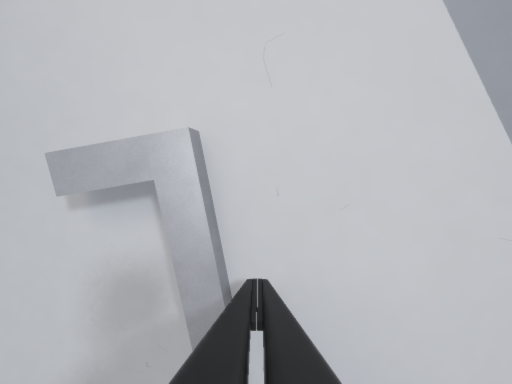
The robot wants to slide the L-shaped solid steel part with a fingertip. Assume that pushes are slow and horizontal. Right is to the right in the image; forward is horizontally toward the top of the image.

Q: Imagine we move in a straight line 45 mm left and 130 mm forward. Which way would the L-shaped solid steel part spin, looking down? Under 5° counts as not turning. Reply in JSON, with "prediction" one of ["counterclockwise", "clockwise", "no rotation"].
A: {"prediction": "no rotation"}

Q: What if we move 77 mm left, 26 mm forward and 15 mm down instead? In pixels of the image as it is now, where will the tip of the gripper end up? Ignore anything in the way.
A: [123, 226]
